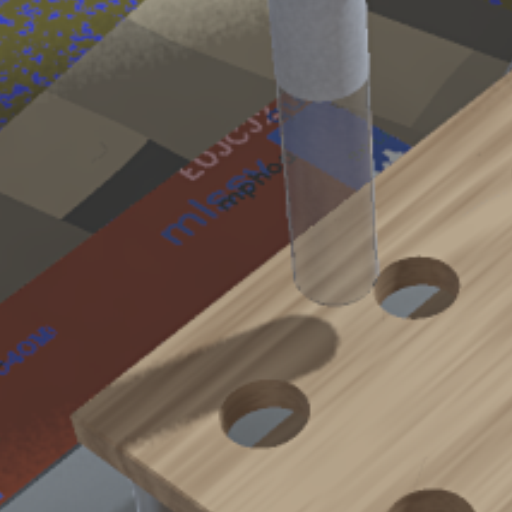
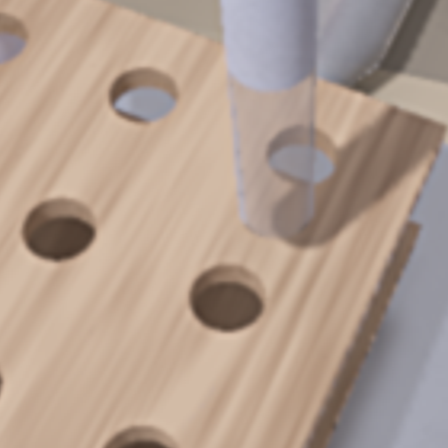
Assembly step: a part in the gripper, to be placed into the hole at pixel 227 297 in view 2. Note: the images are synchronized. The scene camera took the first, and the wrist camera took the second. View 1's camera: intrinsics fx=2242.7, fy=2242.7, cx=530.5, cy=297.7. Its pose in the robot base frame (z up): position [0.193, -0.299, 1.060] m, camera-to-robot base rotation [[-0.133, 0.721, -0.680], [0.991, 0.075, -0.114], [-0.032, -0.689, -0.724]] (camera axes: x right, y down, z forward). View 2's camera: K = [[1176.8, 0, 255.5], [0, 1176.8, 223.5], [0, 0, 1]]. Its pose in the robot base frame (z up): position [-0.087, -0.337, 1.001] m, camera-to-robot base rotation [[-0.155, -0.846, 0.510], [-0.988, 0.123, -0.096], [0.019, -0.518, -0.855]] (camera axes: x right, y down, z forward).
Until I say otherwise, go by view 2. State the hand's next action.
Swing the part's tail end 3° right, pivoting on its bottom. Move the part 0.67 cm left and 0.96 cm closer to the camera. Then guide it straight in.
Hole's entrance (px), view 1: (416, 287)
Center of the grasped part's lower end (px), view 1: (336, 278)
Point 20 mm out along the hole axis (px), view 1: (405, 177)
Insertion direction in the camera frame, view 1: [0.03, 0.69, 0.72]
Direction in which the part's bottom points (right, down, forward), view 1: [-0.02, 0.68, 0.73]
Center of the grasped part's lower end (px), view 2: (276, 210)
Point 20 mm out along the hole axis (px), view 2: (227, 227)
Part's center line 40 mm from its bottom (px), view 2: (270, 27)
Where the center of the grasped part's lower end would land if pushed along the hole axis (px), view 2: (274, 242)
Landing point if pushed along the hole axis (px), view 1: (343, 328)

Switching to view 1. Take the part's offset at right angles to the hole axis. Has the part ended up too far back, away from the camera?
No
